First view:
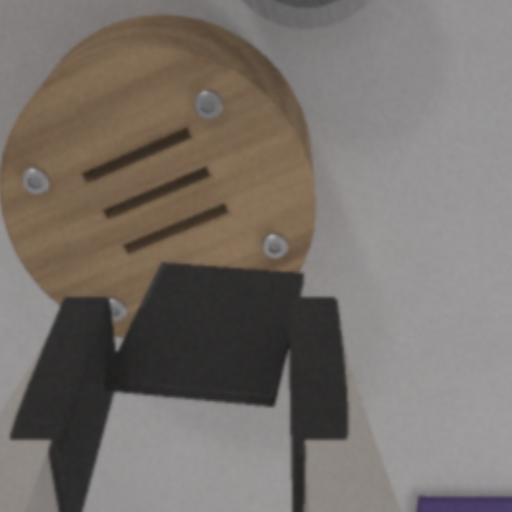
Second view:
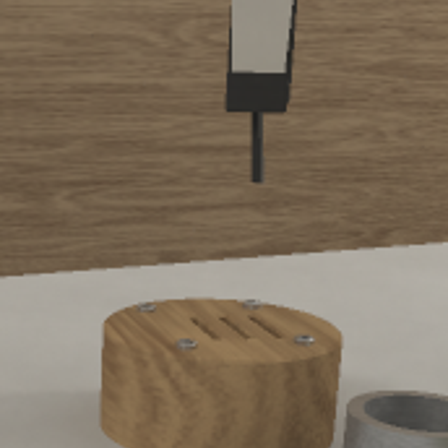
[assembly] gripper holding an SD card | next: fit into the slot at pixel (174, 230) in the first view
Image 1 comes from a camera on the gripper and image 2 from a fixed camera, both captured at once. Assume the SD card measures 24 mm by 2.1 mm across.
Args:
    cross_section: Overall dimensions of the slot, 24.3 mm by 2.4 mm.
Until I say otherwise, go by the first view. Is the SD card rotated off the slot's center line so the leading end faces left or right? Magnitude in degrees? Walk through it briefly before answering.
Leading end at (232, 272)
30 mm back along its center line: (191, 385)
If it were straight, that would be at (223, 372)
The difference has a component of 29.0 px left
At about 7.26 px/mm, that's 29.0 / 7.26 = 4.0 mm
Its tail end leans asin(4.0 / 30) = 8° that way, so its leading end points right
=> 8° right
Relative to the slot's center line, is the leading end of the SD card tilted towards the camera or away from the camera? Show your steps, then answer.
If it were straight, the SD card would be seen about 27° from end-on
It's seen about 34° from end-on
Its tail end leans 34 - 27 = 7° away from the camera, so its leading end points towards the camera
=> Towards
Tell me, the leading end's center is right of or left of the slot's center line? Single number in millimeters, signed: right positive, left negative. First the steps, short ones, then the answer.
Leading end at (232, 272), slot at (174, 230)
Gap along the axis ≈ 43.2 mm
Pushed straight in, it lands at (241, 175)
Its miss has a component of 56.4 px right
Scale that way ≈ 4.79 px/mm
Offset = 56.4 / 4.79 = 11.8 mm
=> +11.8
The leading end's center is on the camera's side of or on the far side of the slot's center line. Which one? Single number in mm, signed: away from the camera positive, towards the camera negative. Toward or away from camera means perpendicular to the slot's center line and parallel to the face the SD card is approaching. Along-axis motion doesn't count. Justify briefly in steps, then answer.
The first view: leading end at (232, 272), slot at (174, 230)
The second view: leading end at (257, 182), slot at (205, 327)
Let g be the gap along the axis, d the offset away from the first view's camera, and s the offset to the right in the first view
s ≈ 11.8 mm
In the first view it looks 4.4 mm out along the axis: 0.43 g + 0.9 d - 0.06 s = 4.4
In the second view it looks 37.8 mm out along the axis: 0.97 g + 0.07 d - 0.25 s = 37.8
Solving: g = 43.1 mm, d = -14.9 mm
=> -14.9
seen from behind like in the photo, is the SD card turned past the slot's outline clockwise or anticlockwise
clockwise
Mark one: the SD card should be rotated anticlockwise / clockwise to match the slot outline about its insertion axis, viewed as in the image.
anticlockwise
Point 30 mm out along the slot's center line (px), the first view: (159, 298)
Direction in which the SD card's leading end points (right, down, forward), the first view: [0.15, -0.61, 0.78]
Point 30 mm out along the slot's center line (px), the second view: (211, 222)
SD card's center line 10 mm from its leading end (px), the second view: (257, 143)
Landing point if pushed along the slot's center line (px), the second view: (246, 344)
